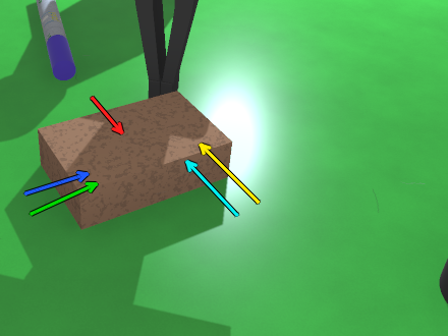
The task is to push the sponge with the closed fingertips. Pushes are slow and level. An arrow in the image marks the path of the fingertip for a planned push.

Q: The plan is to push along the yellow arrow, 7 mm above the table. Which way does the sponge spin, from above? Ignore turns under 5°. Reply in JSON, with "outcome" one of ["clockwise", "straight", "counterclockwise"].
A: {"outcome": "counterclockwise"}
